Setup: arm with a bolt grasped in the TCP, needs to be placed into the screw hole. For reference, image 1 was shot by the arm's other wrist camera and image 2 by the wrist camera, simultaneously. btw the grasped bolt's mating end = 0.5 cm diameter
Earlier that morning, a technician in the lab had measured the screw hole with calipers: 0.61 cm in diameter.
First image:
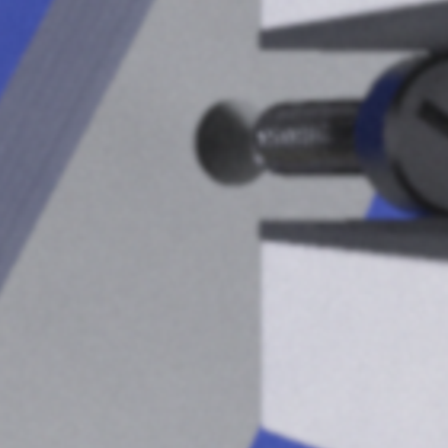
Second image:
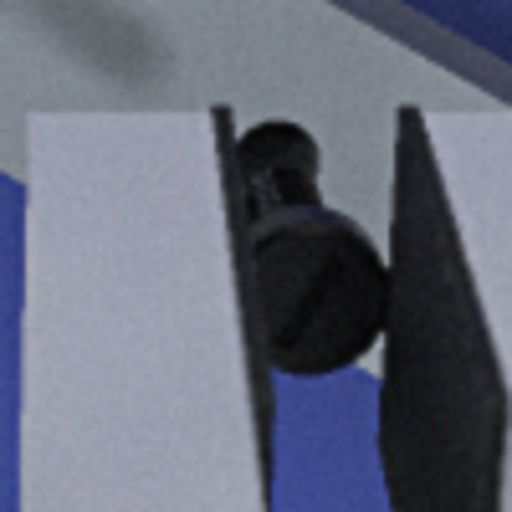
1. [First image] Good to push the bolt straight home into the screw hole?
Yes. It's lined up and straight, so push it straight in.
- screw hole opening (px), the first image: (234, 142)
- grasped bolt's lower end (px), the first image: (282, 139)
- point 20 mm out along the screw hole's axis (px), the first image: (375, 140)
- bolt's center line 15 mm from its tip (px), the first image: (396, 136)
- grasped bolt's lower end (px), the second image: (282, 198)
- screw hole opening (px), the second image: (276, 163)
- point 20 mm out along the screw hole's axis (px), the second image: (300, 247)
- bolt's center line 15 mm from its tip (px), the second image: (300, 264)
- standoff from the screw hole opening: 8 mm
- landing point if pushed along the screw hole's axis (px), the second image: (273, 166)
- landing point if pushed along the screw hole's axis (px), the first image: (230, 140)
